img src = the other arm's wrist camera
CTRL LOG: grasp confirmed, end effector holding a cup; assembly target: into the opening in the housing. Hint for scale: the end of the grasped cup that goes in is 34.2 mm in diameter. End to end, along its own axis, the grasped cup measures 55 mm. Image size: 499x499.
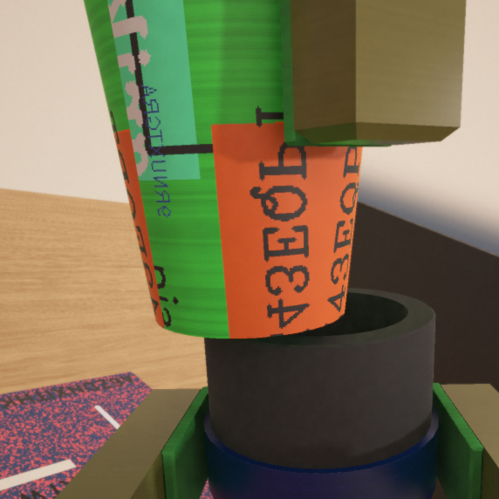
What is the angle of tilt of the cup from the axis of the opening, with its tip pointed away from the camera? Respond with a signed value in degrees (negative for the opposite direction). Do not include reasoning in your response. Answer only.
0

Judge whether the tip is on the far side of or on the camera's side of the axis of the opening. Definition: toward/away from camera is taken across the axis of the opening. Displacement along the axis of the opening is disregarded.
Camera's side

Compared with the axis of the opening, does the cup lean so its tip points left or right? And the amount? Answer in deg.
0 degrees
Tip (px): (251, 310)
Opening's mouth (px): (318, 310)
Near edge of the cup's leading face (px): (245, 338)
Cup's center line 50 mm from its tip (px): (235, 8)
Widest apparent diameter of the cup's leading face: 188 px
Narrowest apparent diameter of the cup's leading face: 46 px
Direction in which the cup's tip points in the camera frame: [0.03, 0.97, 0.26]
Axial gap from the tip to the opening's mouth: 0.0037 m
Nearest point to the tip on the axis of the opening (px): (317, 293)
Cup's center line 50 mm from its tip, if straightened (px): (235, 8)
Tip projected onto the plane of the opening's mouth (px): (252, 330)
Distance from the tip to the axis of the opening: 0.0185 m
